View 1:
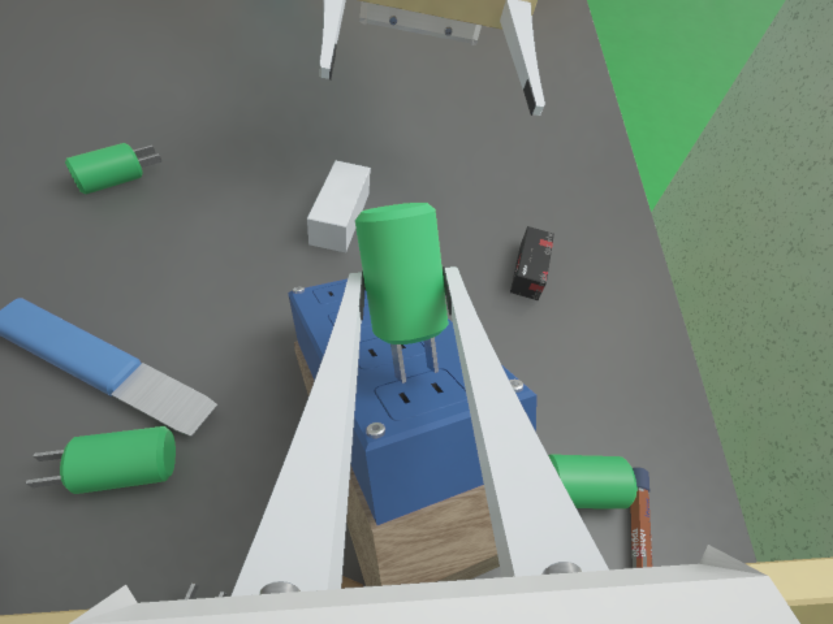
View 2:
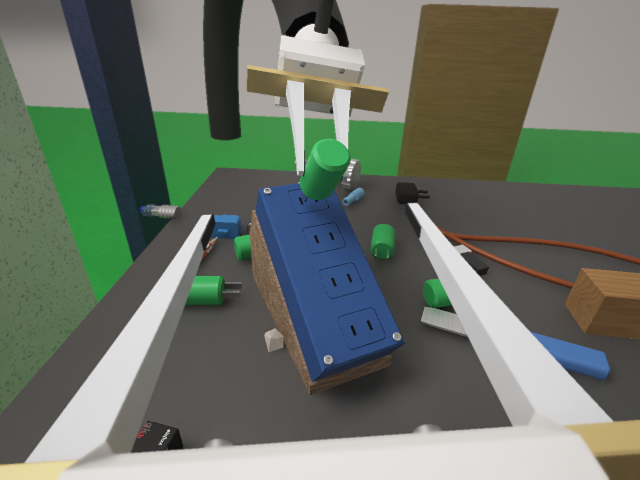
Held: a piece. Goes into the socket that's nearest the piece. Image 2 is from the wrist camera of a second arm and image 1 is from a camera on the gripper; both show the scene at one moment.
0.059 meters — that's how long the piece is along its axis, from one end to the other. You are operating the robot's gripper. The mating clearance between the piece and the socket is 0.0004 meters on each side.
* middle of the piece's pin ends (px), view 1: [417, 375]
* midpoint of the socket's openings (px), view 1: [420, 392]
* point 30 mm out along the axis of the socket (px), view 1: [414, 317]
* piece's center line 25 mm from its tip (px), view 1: [407, 308]
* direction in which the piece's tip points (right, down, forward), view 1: [0.13, 0.95, 0.29]
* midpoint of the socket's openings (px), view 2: [308, 199]
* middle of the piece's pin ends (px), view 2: [310, 197]
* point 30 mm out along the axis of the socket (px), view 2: [316, 175]
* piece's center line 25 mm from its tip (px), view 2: [319, 180]
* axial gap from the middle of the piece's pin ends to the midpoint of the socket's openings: 6.1 mm
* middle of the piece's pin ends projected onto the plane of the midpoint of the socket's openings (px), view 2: [309, 201]
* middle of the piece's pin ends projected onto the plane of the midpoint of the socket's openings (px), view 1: [418, 389]
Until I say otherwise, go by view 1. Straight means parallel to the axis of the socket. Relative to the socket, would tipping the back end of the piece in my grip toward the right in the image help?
Yes
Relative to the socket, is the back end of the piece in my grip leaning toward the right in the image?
No
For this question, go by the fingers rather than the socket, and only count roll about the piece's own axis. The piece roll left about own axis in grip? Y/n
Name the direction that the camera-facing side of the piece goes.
no
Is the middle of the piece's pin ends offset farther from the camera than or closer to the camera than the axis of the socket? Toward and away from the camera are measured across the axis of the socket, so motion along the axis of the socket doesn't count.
farther
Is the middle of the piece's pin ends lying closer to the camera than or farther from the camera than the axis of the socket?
farther
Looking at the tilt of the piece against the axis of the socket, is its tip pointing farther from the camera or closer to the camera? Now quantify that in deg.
8° closer
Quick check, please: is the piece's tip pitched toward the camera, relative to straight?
Yes
